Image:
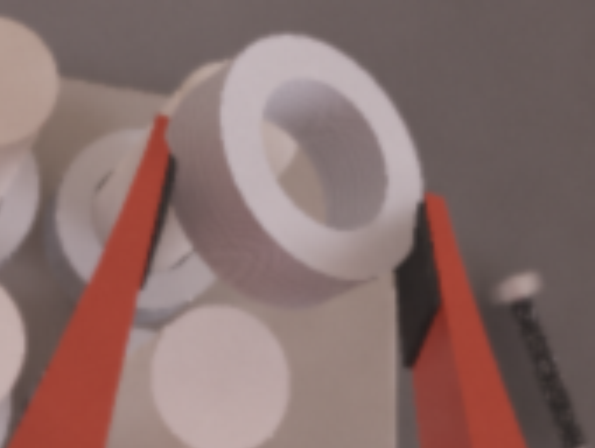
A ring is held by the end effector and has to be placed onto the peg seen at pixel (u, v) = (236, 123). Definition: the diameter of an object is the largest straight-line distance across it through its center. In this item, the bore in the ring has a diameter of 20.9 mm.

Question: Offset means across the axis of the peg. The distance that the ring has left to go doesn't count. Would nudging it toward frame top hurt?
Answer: No

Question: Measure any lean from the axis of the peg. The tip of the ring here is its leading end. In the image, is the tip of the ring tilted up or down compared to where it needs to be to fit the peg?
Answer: down

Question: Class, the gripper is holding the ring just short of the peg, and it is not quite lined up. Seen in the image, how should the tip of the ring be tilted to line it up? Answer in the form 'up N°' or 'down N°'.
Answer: up 6.7°

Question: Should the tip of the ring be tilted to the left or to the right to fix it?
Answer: The tip should be tilted to the right.

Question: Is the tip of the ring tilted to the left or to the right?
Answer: The tip is tilted to the left.
